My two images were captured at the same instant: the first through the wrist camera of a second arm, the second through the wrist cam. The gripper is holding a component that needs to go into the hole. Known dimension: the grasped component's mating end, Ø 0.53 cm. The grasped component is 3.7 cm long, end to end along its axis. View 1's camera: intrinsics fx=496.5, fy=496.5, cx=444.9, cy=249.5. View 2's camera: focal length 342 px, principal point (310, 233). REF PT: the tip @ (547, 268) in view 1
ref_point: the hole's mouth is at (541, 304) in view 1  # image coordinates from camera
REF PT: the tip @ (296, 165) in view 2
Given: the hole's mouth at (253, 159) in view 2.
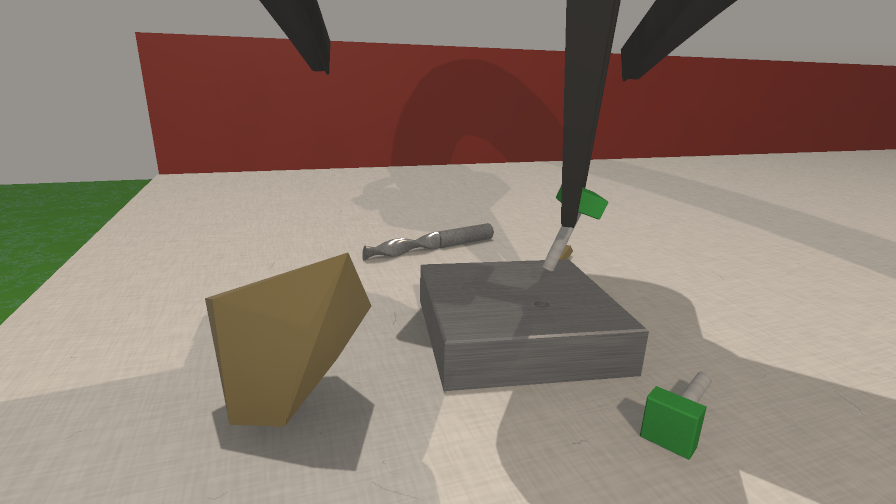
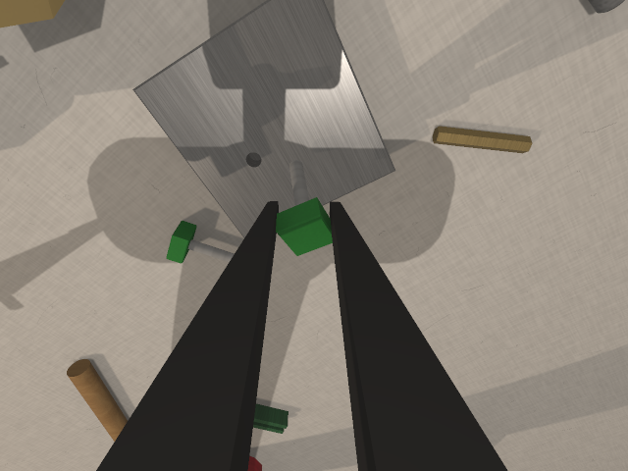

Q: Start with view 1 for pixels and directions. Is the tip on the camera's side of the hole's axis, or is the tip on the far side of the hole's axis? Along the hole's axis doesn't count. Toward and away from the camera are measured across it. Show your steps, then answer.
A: View 1: tip at (547, 268), hole at (541, 304)
View 2: tip at (296, 165), hole at (253, 159)
Let g be the gap along the axis, d the offset away from view 1's camera, and s the offset to the right in view 1
s ≈ 1.0 mm
In view 1 it looks 16.2 mm out along the axis: 0.91 g + 0.42 d = 16.2
In view 2 it looks 16.0 mm across the axis (right is positive): 0.86 d + 0.51 s = 16.0
Solving: g = 9.5 mm, d = 18.0 mm
So: Far side
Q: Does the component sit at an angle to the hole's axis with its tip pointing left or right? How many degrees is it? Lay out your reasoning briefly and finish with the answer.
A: Tip at (547, 268)
30 mm back along its center line: (578, 206)
If it were straight, that would be at (554, 201)
The difference has a component of 24.2 px right
At about 2.44 px/mm, that's 24.2 / 2.44 = 9.9 mm
Its rear end leans asin(9.9 / 30) = 19° that way, so its tip points left
So: 19 degrees left
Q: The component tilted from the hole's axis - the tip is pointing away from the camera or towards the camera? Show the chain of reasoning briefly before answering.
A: If it were straight, the component would be seen about 69° from end-on
It's seen about 75° from end-on
Its rear end leans 75 - 69 = 6° away from the camera, so its tip points towards the camera
So: Towards
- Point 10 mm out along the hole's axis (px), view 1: (543, 282)
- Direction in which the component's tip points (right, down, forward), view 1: [-0.36, 0.88, 0.30]
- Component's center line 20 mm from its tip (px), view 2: (302, 200)
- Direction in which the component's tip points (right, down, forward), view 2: [-0.13, -0.76, 0.64]
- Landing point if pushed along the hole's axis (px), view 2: (296, 157)
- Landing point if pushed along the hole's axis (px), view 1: (545, 287)
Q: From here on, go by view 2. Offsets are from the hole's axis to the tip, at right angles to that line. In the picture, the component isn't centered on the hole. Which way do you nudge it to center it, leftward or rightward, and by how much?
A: Leftward, 17.2 mm
